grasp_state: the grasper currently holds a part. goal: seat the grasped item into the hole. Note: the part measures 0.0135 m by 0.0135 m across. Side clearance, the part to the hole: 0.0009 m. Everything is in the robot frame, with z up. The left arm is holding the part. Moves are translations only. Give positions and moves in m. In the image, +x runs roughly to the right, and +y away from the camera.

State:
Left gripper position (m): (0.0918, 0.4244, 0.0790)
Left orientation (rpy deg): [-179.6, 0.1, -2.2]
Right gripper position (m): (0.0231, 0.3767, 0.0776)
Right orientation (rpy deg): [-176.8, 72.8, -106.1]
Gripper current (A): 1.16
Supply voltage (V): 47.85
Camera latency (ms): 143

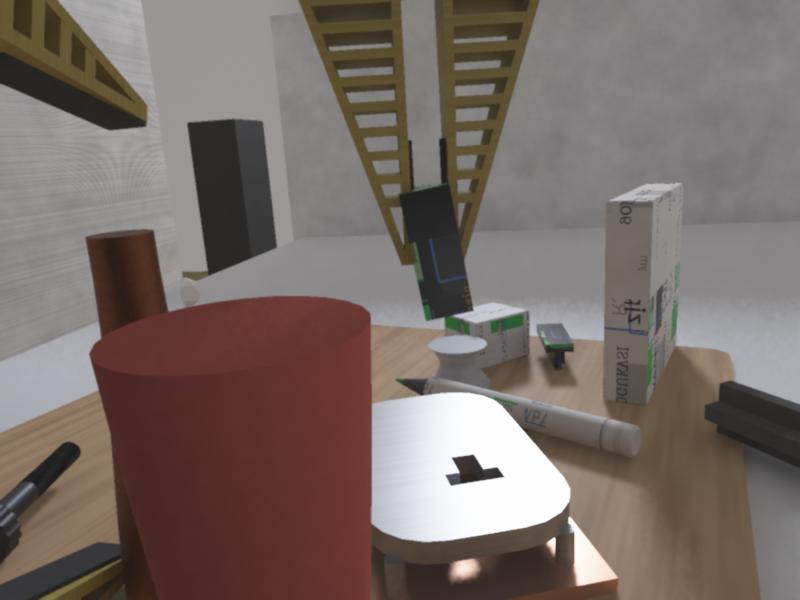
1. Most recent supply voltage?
47.85 V
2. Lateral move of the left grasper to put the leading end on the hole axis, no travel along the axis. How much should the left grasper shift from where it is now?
(0.0030, -0.0104, 0.0000)
